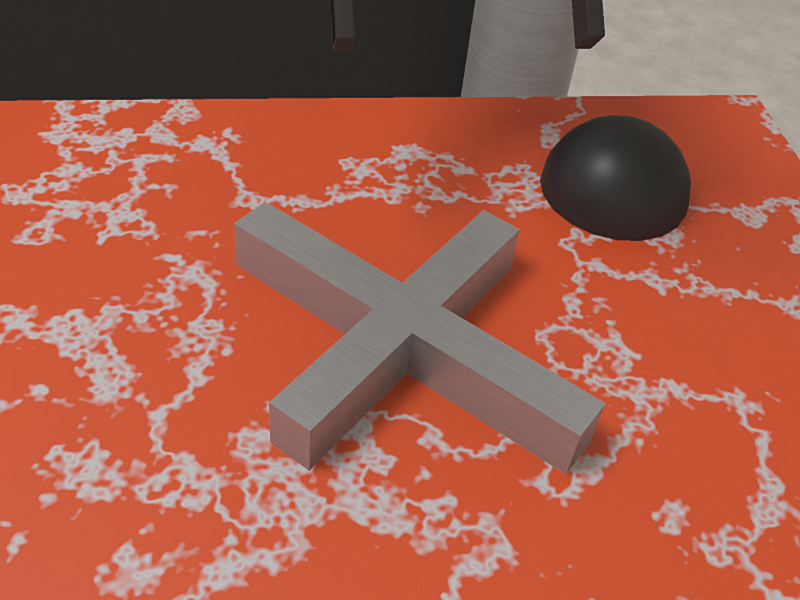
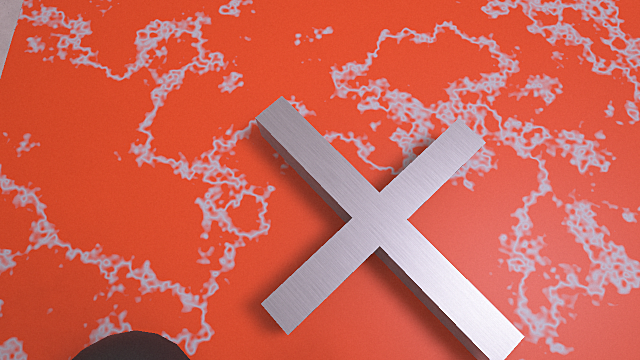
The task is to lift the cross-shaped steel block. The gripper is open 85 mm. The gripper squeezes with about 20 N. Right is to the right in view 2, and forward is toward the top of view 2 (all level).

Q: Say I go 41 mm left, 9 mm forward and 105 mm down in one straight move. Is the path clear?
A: No
